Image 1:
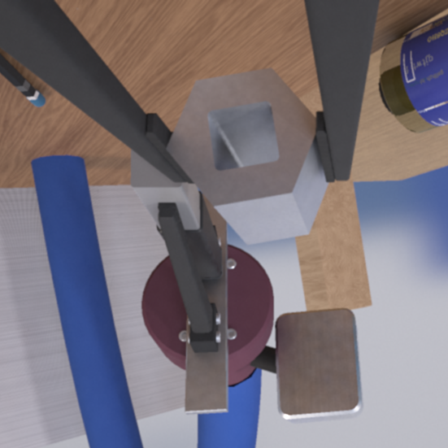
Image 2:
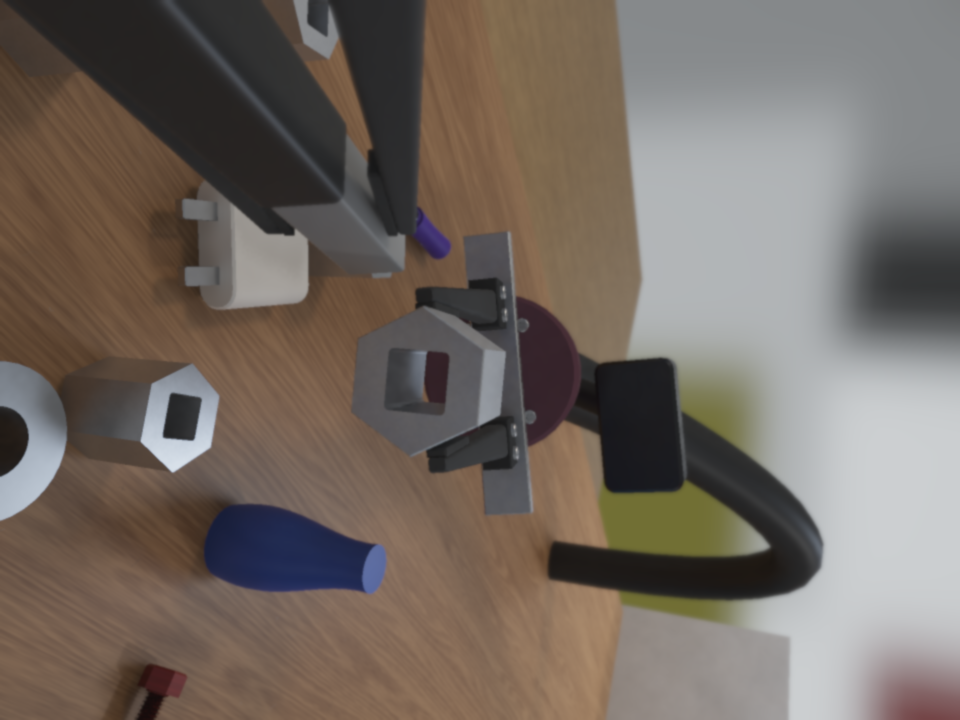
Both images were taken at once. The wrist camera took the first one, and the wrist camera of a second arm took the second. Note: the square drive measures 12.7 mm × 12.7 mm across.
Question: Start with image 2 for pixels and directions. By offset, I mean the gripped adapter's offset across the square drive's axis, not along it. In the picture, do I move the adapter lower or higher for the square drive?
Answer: Move it higher in the picture.
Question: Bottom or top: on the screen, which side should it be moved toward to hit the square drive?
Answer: top
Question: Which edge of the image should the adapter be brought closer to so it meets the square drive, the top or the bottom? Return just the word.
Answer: top
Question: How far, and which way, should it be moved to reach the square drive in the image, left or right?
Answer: 8.3 mm left
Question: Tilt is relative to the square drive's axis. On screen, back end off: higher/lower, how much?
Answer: Higher, 9°
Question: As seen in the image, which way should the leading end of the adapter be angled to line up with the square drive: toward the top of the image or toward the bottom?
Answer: top
